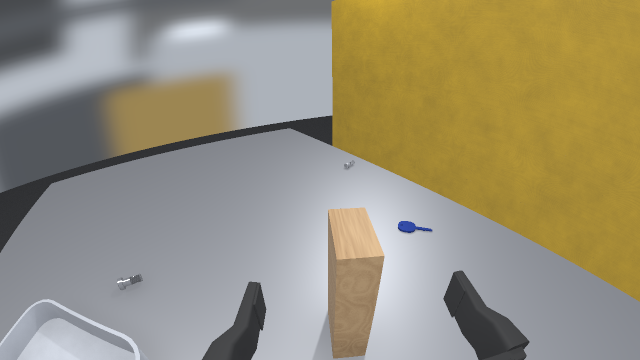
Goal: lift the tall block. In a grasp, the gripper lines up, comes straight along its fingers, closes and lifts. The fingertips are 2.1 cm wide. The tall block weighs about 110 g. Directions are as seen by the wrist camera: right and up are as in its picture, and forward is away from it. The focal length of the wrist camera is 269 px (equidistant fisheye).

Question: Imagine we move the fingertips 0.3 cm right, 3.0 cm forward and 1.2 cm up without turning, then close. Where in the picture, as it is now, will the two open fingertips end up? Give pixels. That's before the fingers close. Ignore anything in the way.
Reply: [277, 256] and [433, 249]

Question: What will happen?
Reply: It's held firmly, and lifts cleanly.
